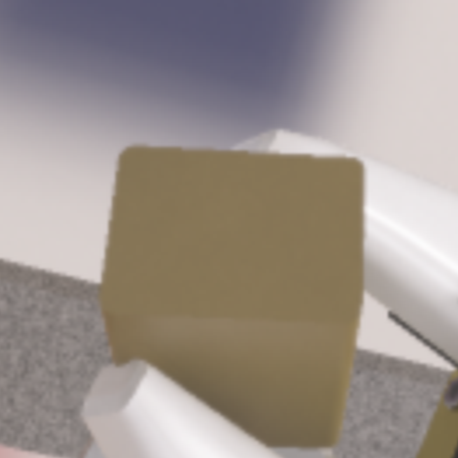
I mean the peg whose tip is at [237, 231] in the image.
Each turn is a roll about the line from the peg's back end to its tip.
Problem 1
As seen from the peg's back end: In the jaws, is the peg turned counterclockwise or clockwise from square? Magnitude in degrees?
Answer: 21.8° clockwise

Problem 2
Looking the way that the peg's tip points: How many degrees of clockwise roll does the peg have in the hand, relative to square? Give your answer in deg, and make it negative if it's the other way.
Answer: 21.8

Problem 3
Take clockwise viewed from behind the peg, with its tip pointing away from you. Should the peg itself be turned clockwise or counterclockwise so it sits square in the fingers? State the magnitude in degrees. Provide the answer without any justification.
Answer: 21.8° counterclockwise
